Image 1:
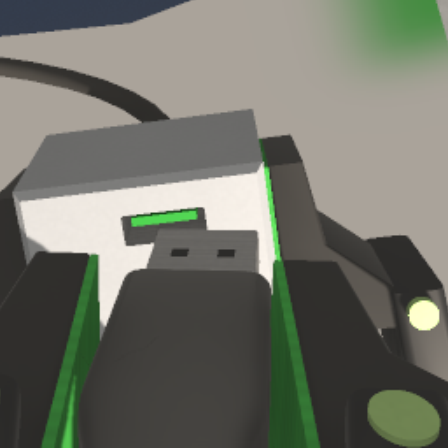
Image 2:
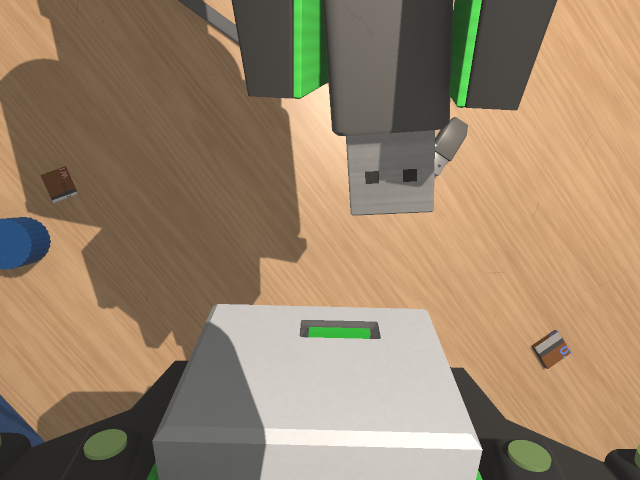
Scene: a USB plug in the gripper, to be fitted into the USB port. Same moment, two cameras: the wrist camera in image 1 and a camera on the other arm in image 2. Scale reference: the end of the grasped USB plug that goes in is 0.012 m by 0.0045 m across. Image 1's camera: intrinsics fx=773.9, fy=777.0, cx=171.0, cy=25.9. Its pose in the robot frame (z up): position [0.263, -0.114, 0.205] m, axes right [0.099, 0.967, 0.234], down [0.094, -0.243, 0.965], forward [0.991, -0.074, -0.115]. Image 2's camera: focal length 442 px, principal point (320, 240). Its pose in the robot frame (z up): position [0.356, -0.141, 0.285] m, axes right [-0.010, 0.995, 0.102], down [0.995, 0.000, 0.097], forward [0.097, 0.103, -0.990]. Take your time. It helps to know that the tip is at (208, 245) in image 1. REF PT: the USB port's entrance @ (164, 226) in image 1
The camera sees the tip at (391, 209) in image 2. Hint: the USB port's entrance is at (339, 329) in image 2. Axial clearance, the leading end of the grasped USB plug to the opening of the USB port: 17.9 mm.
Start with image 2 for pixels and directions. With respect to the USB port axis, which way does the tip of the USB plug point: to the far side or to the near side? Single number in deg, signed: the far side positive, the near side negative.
2

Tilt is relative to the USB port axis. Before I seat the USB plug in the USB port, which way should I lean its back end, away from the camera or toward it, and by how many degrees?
Away from the camera, by 2 degrees.

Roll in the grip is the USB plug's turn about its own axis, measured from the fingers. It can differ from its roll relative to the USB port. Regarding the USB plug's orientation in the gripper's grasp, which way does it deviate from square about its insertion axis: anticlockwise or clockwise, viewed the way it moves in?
Anticlockwise

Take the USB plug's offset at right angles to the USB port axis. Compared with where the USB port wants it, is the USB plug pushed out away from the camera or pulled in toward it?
Pushed out

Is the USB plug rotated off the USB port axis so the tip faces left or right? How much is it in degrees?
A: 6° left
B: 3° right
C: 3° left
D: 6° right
D

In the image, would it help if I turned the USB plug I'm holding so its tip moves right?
No

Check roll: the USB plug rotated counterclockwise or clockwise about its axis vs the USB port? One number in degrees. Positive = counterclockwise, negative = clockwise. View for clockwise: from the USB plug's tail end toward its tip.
-5

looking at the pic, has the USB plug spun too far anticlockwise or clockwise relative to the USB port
clockwise
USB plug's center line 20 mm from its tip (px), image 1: (187, 350)
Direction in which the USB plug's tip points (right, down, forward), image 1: [0.15, -0.23, 0.96]
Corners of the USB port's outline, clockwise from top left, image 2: (301, 319), (377, 321), (381, 339), (299, 337)
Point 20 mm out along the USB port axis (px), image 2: (345, 205)
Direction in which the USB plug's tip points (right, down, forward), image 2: [0.09, 0.91, 0.40]
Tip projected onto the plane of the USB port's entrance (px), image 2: (382, 311)
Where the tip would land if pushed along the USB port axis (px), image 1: (208, 186)

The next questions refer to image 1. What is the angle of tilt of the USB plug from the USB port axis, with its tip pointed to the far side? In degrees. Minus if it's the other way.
-2

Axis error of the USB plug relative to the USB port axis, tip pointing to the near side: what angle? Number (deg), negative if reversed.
2

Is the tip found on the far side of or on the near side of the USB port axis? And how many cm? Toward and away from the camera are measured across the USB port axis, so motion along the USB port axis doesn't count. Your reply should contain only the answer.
0.67 cm to the near side

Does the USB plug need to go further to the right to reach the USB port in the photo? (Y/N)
N

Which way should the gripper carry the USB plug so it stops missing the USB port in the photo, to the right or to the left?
It should carry it to the left.
